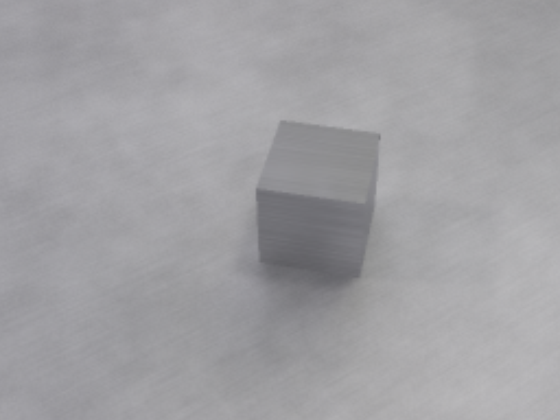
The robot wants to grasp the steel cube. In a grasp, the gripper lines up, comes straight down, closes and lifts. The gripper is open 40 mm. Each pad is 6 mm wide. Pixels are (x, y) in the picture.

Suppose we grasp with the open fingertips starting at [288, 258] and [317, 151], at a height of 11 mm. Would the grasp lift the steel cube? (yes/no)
yes
